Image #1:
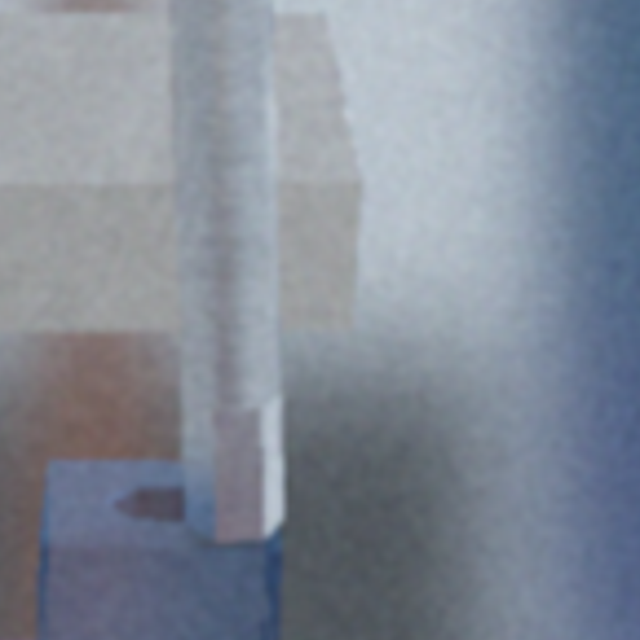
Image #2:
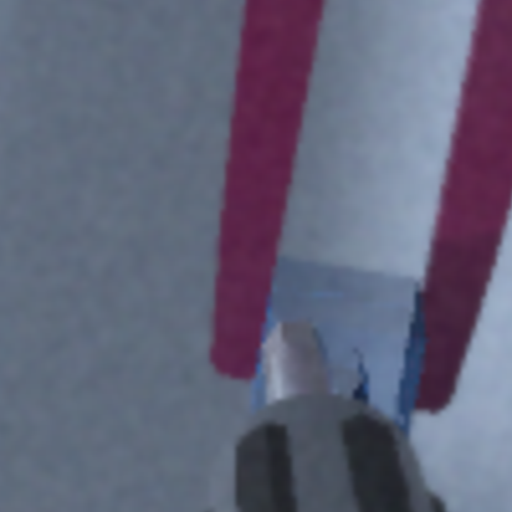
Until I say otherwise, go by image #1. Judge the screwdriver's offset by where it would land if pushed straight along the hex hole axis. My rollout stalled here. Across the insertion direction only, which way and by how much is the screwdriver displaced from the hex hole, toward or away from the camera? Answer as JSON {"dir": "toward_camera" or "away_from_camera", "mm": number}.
{"dir": "toward_camera", "mm": 5}
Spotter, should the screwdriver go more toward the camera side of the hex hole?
No
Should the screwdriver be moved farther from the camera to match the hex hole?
Yes
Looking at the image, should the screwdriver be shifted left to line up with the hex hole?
Yes
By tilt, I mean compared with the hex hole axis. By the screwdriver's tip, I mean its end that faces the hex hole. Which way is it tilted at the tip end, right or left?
right
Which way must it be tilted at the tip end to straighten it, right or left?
left
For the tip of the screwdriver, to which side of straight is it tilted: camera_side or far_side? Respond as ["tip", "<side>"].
["tip", "far_side"]
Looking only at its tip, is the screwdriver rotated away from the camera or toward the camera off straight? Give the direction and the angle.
Away from the camera, 2°
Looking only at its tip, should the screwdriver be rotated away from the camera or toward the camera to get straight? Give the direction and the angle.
Toward the camera, 2°
